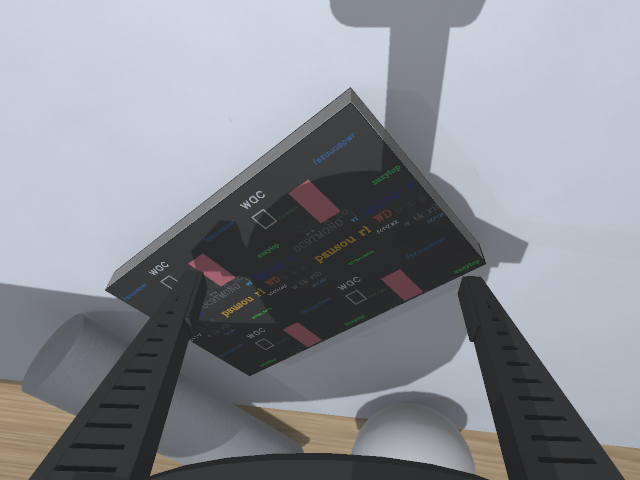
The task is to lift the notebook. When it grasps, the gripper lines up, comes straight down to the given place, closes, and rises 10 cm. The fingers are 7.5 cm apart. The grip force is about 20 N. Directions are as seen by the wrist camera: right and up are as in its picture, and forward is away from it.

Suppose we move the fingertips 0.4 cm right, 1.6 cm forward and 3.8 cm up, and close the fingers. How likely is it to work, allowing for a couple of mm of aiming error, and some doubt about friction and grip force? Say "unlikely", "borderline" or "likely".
unlikely
